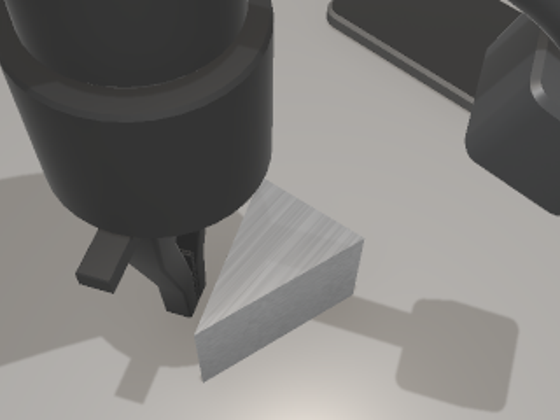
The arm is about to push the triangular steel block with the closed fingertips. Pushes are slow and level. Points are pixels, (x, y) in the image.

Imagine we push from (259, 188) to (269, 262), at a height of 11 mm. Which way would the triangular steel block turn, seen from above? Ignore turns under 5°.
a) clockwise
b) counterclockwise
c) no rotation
c
